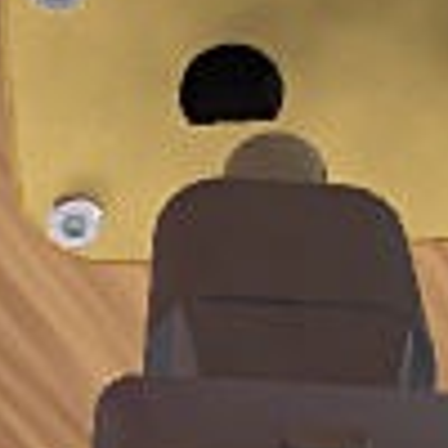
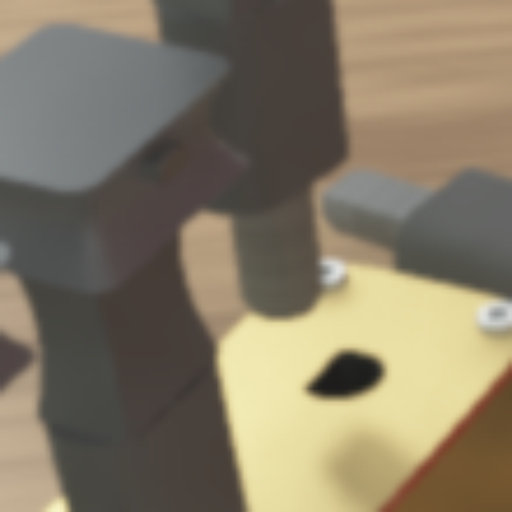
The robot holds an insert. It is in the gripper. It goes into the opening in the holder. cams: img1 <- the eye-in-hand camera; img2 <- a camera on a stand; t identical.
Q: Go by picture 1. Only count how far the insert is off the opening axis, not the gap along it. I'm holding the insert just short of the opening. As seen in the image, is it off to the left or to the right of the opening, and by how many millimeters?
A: To the right, 1.8 mm
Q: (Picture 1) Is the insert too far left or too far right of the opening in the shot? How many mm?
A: Right, 1.8 mm
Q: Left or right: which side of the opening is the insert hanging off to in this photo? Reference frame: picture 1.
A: right
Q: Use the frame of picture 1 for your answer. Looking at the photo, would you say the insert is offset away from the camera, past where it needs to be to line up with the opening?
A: Yes
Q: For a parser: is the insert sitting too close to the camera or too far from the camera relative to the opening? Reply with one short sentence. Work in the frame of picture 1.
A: It is too far from the camera.
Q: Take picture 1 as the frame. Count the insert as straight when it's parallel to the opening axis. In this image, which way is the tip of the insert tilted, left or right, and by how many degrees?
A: Right, 4 degrees
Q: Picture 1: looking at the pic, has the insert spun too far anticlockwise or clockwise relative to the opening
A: clockwise
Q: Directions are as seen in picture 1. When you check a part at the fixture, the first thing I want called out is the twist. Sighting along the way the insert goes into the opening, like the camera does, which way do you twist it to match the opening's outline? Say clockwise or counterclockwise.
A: counterclockwise
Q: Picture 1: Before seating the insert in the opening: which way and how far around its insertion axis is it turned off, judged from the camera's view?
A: clockwise 6°
